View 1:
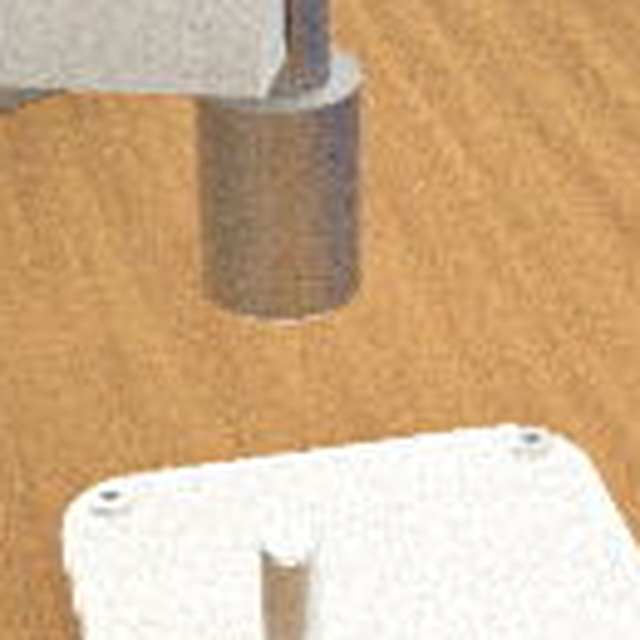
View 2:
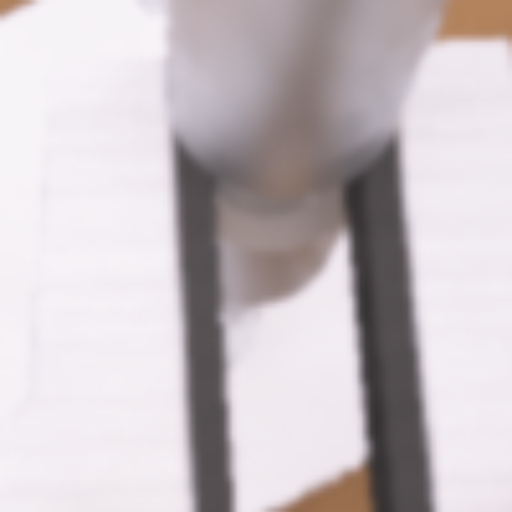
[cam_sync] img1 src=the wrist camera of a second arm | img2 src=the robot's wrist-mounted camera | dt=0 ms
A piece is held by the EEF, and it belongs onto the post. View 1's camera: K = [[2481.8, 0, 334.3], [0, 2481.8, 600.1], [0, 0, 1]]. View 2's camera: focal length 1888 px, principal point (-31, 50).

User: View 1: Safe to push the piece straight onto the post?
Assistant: Yes. It's lined up and straight, so guide it straight on.
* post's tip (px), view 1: (289, 541)
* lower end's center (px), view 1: (282, 283)
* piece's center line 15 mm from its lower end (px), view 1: (277, 108)
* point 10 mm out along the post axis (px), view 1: (287, 442)
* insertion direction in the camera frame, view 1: [0.01, 0.80, 0.60]
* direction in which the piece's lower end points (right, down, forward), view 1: [0.01, 0.80, 0.60]
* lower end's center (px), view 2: (250, 221)
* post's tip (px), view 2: (233, 292)
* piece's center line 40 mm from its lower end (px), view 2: (292, 39)
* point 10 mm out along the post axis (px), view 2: (239, 267)
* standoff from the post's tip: 25.1 mm
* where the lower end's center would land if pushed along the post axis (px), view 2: (234, 292)
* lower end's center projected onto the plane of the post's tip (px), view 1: (289, 541)

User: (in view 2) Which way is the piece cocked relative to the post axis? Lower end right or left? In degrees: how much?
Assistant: 0°
